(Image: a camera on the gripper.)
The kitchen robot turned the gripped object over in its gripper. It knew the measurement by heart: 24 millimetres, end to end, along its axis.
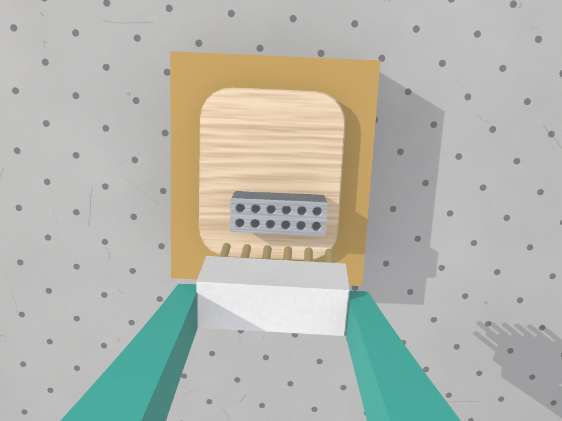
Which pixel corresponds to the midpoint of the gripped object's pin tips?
(277, 258)

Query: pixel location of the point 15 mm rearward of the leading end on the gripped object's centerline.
(274, 288)

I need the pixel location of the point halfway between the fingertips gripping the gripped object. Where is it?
(272, 304)

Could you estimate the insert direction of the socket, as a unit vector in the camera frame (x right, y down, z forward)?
[0.00, -0.22, 0.98]

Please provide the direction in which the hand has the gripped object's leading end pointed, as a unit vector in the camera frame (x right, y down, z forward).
[0.04, -0.36, 0.93]

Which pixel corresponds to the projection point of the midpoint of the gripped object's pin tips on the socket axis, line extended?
(277, 259)

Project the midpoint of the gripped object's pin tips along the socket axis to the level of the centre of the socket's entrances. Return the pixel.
(278, 216)

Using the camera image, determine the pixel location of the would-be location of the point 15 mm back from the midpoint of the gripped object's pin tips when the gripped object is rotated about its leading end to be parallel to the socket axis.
(276, 279)

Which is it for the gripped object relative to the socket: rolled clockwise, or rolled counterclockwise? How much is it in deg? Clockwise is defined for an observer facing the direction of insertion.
0°

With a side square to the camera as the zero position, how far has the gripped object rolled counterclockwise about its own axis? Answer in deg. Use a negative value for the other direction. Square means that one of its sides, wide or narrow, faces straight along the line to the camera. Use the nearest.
+4

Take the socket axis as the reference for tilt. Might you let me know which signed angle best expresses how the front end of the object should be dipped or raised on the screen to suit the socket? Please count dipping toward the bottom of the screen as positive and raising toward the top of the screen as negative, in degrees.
+9°

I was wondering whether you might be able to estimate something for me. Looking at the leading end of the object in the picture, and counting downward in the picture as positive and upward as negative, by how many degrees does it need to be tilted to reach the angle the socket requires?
+9°

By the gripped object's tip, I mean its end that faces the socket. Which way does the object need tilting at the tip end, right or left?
Left

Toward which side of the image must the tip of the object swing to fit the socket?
Left

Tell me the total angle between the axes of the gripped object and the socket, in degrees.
9
